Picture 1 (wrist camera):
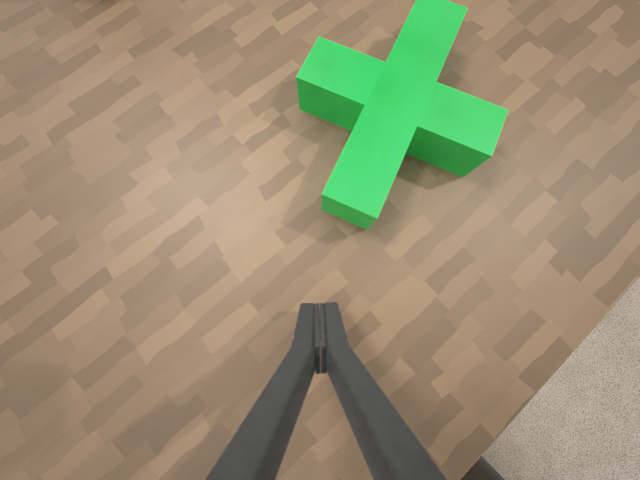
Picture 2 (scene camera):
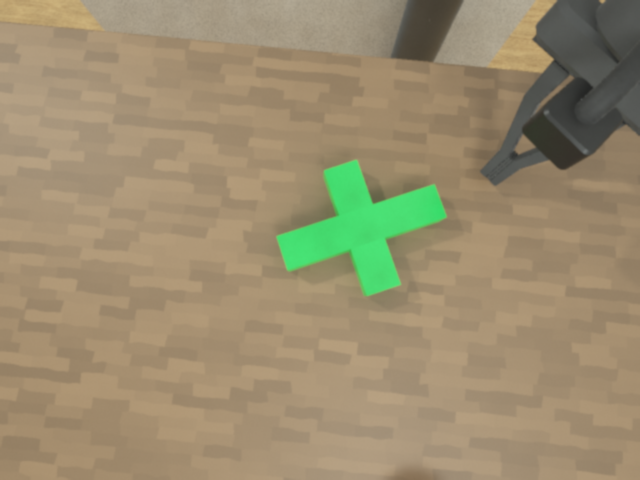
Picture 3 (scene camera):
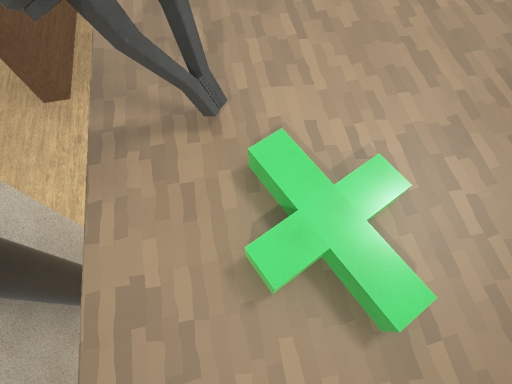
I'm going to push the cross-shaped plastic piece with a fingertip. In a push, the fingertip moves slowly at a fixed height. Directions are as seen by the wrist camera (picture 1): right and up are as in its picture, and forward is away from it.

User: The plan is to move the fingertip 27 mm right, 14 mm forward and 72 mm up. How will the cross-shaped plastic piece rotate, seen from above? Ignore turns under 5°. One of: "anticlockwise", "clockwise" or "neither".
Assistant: neither

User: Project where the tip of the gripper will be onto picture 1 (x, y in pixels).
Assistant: (369, 174)
